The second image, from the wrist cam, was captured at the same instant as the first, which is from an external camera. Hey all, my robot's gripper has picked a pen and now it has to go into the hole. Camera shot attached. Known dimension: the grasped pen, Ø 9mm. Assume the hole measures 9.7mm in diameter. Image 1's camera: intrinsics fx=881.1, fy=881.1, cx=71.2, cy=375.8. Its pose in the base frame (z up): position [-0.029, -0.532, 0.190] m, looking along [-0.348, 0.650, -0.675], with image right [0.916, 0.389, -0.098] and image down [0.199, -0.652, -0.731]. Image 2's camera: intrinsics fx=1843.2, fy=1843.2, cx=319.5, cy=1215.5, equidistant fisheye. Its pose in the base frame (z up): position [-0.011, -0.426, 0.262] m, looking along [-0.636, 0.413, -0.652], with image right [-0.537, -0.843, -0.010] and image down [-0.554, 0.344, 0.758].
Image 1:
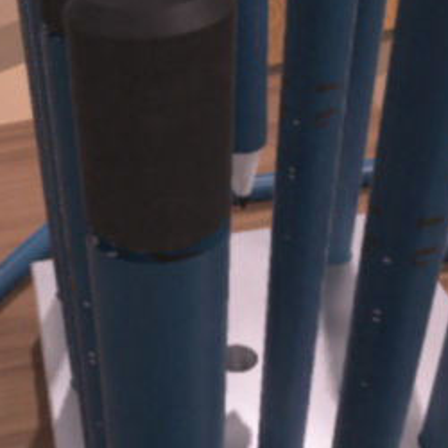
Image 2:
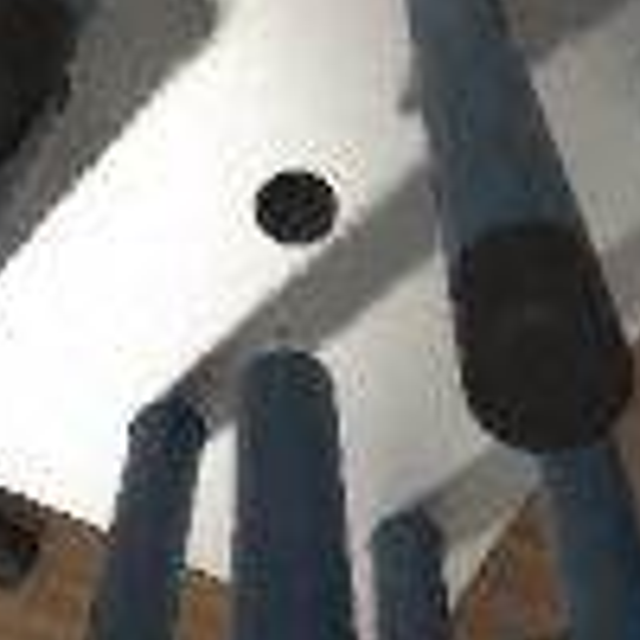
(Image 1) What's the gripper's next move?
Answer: Tilt the pen's rear end 2 degrees right, pivoting on its leading end. Then guide it straight in.
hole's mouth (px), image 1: [236, 358]
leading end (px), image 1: [243, 208]
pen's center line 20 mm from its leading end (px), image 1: [242, 114]
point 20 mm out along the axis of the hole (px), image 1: [239, 288]
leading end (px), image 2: [283, 332]
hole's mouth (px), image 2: [295, 208]
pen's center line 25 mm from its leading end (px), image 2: [287, 446]
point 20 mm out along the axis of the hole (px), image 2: [291, 265]
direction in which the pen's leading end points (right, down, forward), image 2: [-0.03, -0.77, 0.64]
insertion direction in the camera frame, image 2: [0.01, -0.76, 0.65]
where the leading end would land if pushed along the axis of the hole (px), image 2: [292, 208]
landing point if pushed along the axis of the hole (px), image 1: [237, 357]
